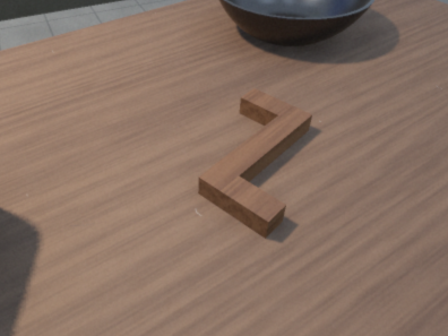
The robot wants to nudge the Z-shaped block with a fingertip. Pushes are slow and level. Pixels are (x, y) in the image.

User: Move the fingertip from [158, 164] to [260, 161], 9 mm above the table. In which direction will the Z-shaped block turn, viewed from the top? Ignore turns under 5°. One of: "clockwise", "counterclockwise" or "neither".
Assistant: counterclockwise

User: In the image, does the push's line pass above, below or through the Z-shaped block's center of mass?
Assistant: Below it

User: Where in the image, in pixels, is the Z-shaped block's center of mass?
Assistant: [259, 151]
